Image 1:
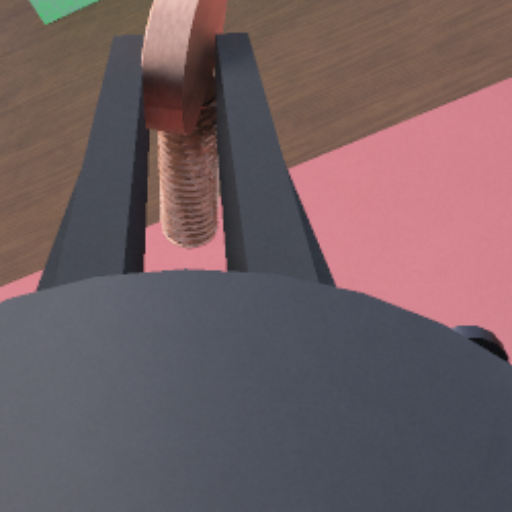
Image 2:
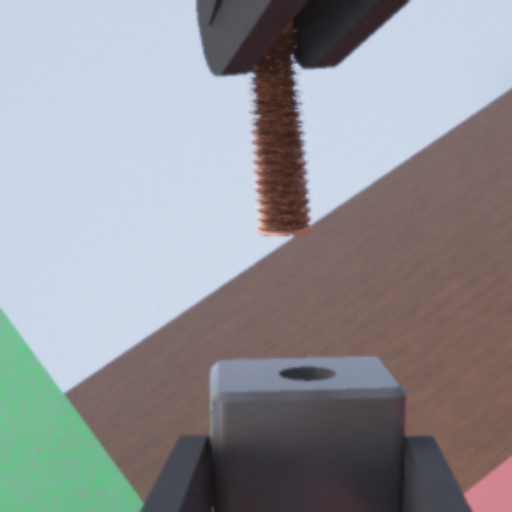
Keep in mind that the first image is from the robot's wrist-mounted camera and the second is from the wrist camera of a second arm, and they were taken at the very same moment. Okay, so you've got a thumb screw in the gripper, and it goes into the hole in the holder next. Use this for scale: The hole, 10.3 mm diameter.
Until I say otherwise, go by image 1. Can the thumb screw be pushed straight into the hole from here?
No. Swing the thumb screw's tail end 5° to the right and 4° away from the viewer, pivoting on its leading end. Shift the thumb screw 2.1 mm to the right and 8.1 mm toward the viewer. Then guide it straight in.
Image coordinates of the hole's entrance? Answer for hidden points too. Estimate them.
(186, 353)
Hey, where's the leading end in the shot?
(189, 227)
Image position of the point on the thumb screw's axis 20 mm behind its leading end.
(188, 146)
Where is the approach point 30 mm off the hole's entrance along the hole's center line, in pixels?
(201, 240)
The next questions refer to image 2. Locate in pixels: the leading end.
(285, 231)
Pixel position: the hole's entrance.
(307, 373)
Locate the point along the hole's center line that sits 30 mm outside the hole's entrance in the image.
(307, 198)
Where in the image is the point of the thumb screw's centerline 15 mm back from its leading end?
(278, 143)
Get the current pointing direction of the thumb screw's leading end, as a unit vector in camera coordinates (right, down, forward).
[0.07, 0.92, 0.38]
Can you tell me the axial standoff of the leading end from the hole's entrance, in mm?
23.9 mm
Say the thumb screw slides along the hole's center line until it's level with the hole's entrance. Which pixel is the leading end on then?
(286, 363)
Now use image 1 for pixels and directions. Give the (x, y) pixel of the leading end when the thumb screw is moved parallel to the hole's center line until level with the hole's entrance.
(179, 315)
